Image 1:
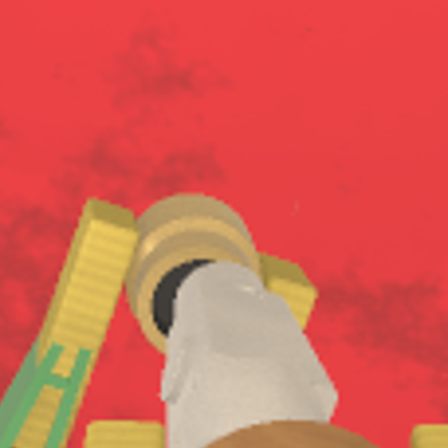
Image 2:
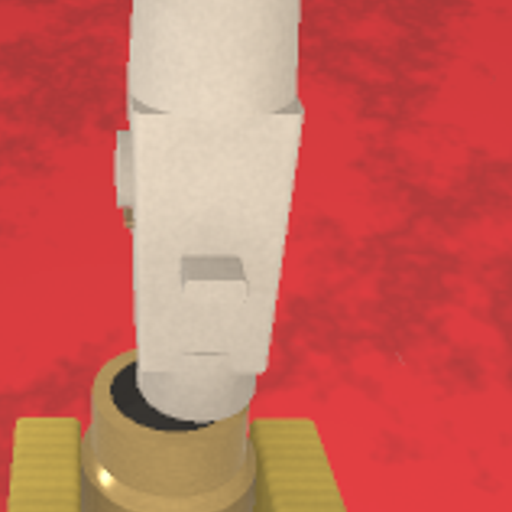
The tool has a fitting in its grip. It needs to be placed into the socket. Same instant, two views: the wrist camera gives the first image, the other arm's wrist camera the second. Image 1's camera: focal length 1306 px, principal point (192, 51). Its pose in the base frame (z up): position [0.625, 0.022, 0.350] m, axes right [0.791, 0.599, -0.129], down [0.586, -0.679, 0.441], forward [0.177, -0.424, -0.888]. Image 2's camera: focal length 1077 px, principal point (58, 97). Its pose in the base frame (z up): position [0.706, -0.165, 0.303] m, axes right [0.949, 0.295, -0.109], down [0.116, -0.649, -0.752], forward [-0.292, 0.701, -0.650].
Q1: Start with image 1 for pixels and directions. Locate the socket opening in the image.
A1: (199, 305)
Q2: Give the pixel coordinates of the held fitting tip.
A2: (221, 304)
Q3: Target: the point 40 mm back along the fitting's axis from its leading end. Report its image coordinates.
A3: (252, 426)
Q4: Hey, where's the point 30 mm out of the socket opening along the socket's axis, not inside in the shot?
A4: (218, 391)
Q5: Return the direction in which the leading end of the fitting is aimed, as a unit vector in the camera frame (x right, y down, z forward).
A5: [-0.08, -0.19, 0.98]
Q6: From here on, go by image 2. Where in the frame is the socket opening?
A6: (170, 391)
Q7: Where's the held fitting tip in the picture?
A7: (195, 385)
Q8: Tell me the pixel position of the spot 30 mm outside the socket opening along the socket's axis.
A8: (179, 173)
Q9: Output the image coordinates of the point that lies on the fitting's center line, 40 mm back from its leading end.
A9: (210, 85)
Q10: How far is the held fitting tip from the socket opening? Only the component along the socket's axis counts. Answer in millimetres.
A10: 0 mm
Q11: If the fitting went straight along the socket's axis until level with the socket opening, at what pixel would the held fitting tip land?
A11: (195, 386)
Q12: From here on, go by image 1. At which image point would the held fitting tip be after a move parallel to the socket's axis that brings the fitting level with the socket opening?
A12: (221, 304)
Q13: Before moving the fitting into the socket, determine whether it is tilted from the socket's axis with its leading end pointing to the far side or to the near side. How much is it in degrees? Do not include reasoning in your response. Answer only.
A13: 0 degrees
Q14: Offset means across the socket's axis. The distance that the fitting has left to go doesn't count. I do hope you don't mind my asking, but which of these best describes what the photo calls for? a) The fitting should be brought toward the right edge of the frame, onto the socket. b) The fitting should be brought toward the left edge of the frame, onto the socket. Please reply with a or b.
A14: b
